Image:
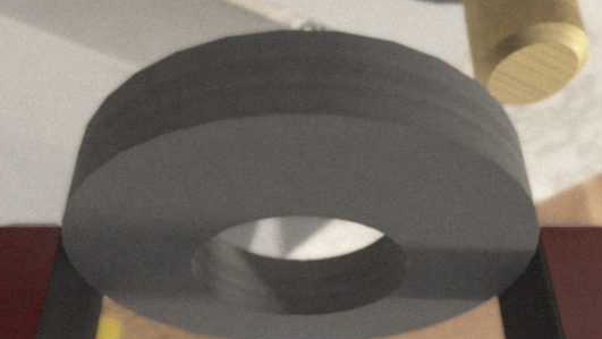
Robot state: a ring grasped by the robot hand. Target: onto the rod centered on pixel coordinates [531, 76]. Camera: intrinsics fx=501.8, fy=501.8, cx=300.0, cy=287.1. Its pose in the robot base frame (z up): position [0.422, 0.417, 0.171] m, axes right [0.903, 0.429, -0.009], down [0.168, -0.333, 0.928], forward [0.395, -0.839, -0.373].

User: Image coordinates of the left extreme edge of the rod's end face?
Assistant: (487, 85)

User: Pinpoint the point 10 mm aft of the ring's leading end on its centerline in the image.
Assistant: (300, 274)

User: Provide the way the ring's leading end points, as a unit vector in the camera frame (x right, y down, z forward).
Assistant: [0.00, -0.91, 0.42]

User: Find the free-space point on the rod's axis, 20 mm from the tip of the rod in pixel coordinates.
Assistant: (554, 182)

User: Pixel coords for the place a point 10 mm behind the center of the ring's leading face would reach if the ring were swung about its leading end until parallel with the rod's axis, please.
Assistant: (299, 276)

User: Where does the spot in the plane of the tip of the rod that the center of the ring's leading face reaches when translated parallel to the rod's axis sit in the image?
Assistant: (301, 73)

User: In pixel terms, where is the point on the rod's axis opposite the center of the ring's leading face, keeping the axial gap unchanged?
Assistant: (560, 214)

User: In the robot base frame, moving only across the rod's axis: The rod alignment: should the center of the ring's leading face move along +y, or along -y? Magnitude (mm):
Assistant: 16 mm +y

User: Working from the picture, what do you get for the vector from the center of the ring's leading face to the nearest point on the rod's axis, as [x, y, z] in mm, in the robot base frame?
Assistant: [33.6, 15.6, 0.0]

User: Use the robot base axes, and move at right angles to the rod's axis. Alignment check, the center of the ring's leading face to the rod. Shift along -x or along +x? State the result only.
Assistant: +x

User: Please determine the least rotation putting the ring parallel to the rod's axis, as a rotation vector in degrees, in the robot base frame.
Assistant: [3, 1, 0]

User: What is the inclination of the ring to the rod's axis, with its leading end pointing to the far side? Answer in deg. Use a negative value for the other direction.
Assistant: 3

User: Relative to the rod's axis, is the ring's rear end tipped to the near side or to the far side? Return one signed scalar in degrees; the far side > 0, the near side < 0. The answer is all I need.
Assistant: -3

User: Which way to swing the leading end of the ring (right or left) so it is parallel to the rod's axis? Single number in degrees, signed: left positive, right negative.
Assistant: -1

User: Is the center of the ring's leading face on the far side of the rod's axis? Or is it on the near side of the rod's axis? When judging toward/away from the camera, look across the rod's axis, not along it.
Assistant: Near side

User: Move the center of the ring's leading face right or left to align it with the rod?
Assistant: Right

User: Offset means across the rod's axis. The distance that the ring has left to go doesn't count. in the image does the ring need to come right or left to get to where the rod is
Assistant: right

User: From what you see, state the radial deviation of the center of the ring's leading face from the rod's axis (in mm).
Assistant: 37
